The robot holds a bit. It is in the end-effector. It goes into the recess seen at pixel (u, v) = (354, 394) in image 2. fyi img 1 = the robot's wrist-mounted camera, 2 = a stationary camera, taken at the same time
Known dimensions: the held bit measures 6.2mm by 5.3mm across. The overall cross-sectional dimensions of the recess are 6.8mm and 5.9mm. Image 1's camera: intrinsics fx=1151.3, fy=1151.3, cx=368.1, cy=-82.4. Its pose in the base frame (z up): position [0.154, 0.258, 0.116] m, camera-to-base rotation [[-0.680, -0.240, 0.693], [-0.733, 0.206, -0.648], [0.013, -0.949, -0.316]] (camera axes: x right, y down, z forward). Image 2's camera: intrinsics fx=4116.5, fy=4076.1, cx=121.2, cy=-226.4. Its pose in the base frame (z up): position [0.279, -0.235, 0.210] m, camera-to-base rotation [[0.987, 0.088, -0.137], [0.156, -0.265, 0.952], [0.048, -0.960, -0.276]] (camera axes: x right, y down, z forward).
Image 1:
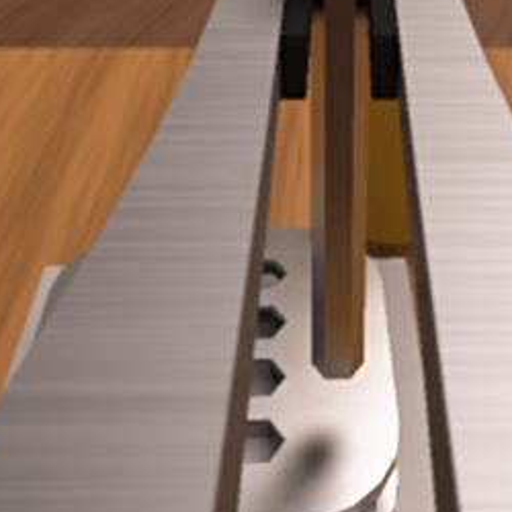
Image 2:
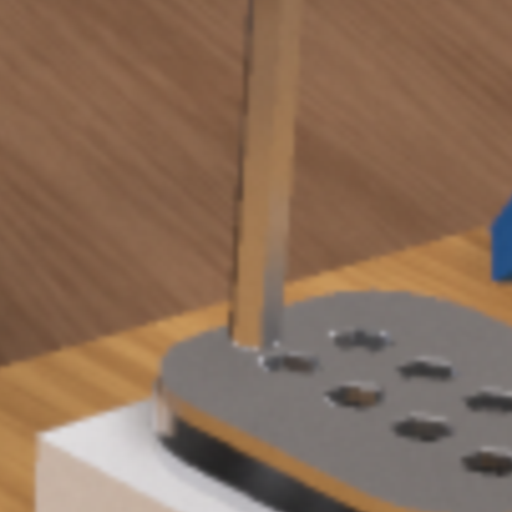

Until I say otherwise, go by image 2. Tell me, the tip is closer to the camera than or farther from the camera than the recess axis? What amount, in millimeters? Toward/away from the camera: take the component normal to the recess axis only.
Closer, 2.5 mm

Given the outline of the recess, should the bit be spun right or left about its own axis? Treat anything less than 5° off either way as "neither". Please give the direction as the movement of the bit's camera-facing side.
neither
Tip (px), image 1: (337, 365)
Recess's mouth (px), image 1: (255, 377)
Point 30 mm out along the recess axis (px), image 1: (250, 162)
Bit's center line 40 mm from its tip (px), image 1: (339, 52)
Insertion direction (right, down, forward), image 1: [-0.01, 0.95, 0.32]
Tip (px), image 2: (254, 341)
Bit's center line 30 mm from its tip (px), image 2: (269, 89)
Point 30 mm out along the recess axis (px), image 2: (372, 146)
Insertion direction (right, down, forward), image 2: [-0.05, 0.96, 0.28]
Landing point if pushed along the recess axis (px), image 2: (250, 396)
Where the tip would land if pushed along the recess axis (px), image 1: (337, 413)

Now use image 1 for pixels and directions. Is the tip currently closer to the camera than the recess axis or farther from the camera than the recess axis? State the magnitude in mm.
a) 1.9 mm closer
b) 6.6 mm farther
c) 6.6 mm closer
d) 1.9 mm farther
c

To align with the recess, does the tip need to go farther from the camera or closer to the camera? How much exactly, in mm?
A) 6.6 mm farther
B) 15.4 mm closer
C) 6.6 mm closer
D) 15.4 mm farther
A
